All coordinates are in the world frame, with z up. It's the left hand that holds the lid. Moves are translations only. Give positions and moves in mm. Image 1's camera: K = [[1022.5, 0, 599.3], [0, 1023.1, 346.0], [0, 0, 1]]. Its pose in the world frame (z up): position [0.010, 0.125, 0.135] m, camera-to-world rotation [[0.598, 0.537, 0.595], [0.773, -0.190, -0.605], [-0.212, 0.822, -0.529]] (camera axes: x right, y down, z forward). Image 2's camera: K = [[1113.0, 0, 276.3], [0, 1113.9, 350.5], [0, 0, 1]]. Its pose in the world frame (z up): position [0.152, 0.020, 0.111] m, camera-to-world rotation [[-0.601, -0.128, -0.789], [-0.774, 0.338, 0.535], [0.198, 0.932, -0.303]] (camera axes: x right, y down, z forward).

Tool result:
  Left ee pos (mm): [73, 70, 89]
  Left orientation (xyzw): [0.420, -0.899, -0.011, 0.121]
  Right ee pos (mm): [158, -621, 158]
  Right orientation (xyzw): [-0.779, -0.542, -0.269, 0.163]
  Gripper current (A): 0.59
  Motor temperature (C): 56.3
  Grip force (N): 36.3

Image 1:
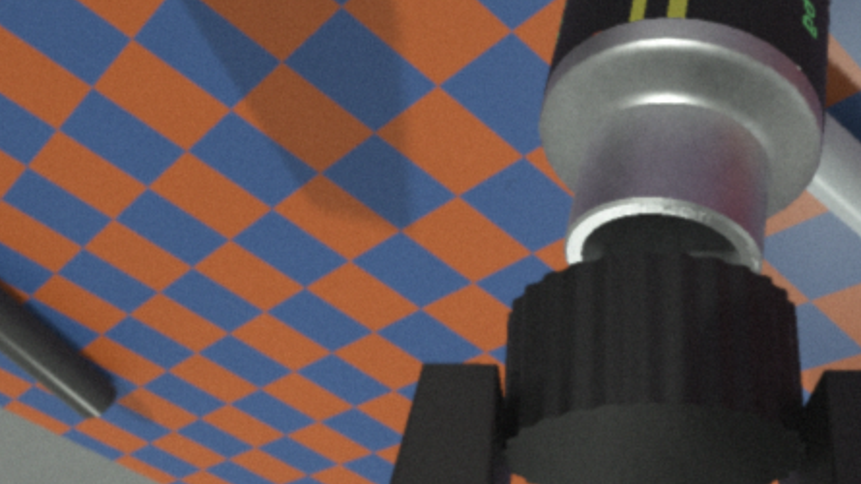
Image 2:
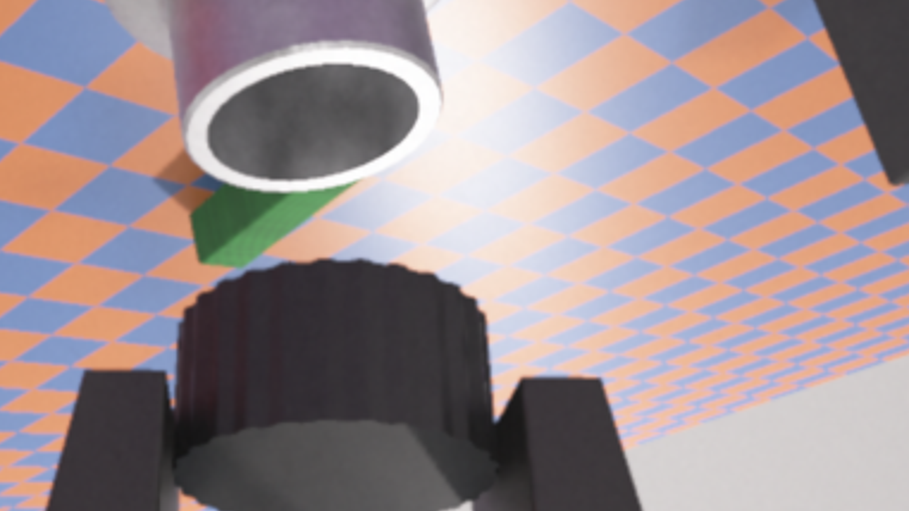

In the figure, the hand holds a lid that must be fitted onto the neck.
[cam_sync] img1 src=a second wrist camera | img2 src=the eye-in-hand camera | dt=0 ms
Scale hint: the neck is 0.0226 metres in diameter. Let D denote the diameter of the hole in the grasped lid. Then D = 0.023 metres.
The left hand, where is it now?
[73, 70, 89]
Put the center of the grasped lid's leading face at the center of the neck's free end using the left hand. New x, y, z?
[80, 63, 74]
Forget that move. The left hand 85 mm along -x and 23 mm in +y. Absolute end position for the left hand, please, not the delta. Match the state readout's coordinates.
[-12, 93, 89]
